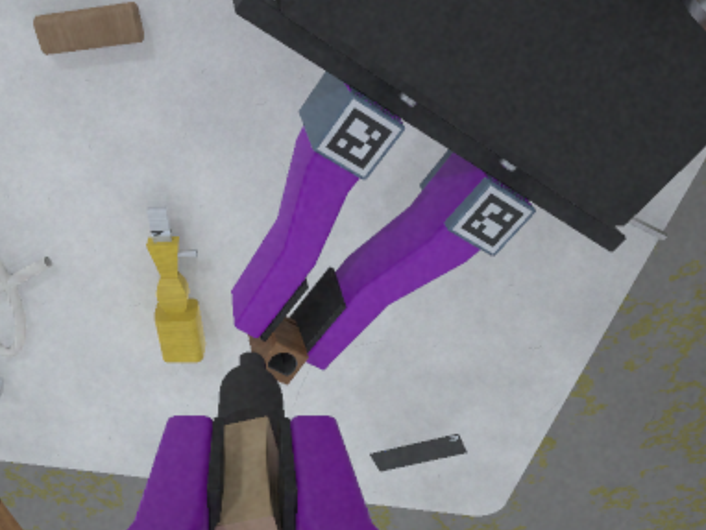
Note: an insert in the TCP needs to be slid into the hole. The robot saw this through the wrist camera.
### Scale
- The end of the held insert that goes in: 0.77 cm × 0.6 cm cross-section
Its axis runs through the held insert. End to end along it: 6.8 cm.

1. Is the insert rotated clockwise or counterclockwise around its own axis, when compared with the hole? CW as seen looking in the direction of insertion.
Clockwise
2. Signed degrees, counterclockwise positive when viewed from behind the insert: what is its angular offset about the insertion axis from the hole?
-44
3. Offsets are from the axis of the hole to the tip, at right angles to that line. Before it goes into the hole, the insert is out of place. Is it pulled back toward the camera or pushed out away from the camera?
Pulled back
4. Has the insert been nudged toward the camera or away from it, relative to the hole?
Toward it
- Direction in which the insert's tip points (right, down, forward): [0.05, -0.34, 0.94]
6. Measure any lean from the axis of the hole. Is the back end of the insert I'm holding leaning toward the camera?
Yes.
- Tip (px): (250, 364)
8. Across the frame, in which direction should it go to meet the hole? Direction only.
right
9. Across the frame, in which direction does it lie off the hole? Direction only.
left
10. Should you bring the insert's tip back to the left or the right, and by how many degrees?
The left, 5°
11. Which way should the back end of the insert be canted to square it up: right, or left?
It should be canted right.
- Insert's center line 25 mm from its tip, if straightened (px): (264, 426)
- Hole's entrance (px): (282, 364)
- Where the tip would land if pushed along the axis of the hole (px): (240, 316)
